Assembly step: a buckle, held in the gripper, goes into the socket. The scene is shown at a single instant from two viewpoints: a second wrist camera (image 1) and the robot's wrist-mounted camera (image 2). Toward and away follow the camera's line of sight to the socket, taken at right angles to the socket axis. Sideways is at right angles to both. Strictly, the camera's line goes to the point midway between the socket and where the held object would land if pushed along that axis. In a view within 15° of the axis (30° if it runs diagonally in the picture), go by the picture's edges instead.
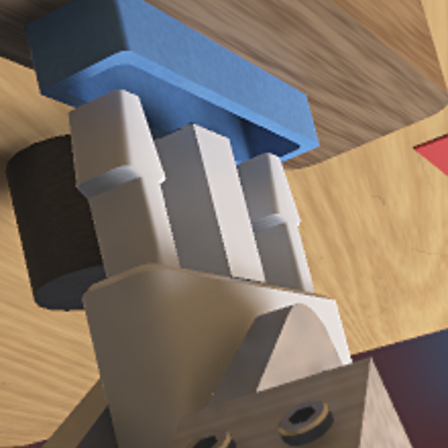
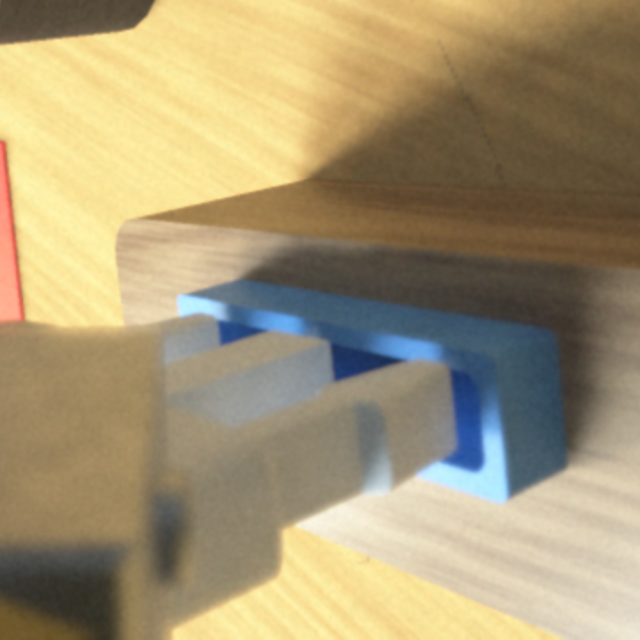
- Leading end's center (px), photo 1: (186,138)
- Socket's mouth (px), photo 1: (200,123)
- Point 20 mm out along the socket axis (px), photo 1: (238,274)
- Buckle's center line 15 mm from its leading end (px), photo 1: (215,252)
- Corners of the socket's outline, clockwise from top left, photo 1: (61,91), (124,61), (304,146), (255,167)
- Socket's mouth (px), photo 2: (316,383)
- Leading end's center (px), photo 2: (309,373)
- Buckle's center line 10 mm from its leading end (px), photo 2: (220,404)
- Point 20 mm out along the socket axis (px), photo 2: (133,450)
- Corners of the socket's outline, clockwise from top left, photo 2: (188,313), (477,374), (487,477), (198,389)
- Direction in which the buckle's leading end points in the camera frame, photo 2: [0.80, -0.16, 0.58]
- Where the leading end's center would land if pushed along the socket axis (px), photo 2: (323,367)
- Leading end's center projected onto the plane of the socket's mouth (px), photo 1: (183,125)

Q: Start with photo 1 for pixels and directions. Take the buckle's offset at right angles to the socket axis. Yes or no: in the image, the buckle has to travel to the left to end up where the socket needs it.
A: No

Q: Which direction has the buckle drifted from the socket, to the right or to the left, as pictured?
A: It has drifted to the left.

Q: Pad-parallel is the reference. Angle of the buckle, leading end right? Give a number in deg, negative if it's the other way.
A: 0

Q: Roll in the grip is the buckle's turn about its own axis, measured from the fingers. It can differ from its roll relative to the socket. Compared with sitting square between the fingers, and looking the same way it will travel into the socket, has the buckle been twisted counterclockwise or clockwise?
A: counterclockwise

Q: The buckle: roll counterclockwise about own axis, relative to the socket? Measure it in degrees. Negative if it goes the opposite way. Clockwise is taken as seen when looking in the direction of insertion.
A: 0

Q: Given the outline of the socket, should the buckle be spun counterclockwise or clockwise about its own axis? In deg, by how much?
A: 0 degrees

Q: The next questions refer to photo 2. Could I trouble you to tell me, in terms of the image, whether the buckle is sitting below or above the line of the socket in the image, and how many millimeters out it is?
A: Above, 1 mm

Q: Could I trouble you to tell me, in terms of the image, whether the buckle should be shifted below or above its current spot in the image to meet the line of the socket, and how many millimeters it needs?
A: Below, 1 mm
